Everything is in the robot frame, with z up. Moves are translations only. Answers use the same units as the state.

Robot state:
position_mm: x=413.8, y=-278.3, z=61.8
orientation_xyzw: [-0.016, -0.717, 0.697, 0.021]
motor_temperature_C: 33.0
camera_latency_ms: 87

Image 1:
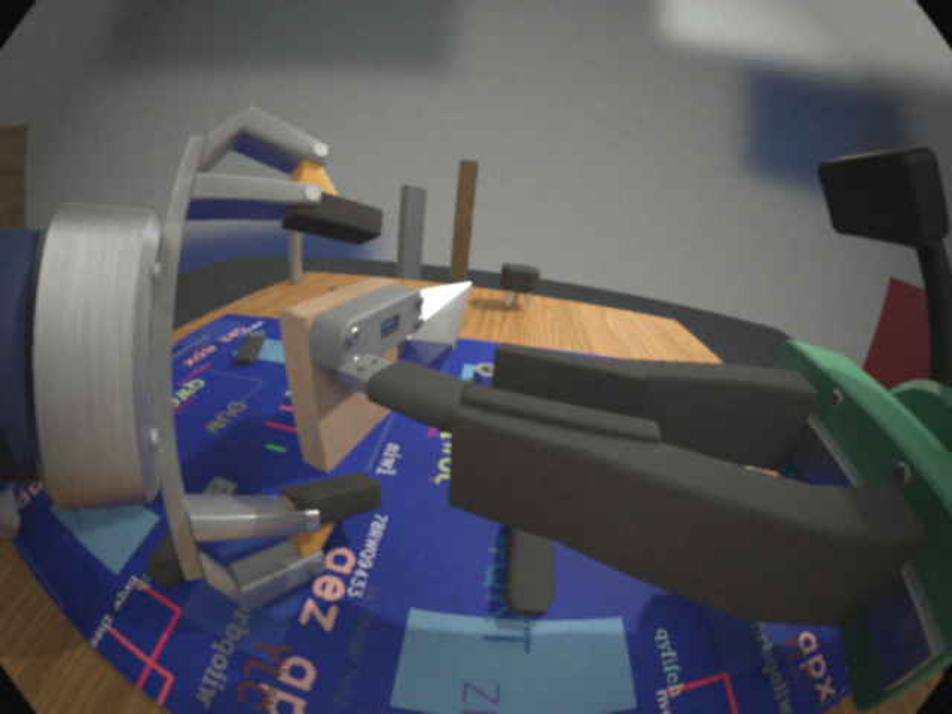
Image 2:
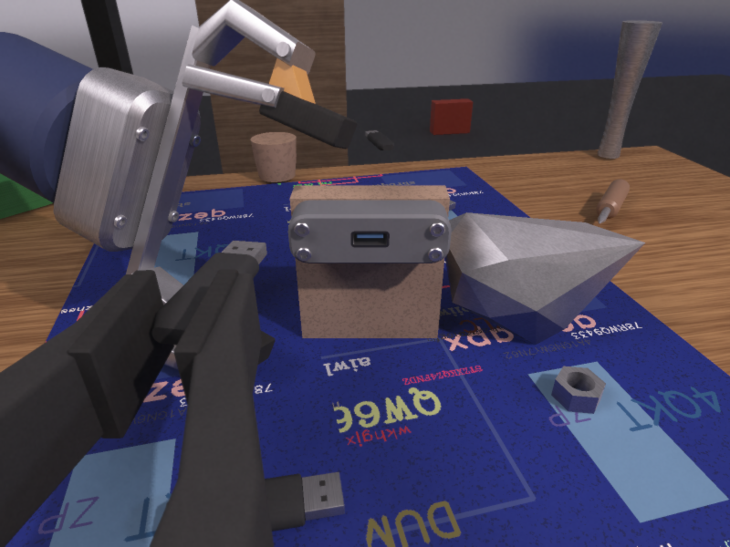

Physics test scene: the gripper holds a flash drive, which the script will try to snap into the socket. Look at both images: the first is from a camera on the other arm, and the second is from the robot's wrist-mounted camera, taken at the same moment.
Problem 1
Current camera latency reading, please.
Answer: 87 ms
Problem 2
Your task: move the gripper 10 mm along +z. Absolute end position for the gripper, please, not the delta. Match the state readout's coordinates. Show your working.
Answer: Now at x=413.8, y=-278.3, z=61.8
Move by x=0.0, y=0.0, z=10.0
x: 413.8 + 0.0 = 413.8
y: -278.3 + 0.0 = -278.3
z: 61.8 + 10.0 = 71.8
Final answer: x=413.8, y=-278.3, z=71.8
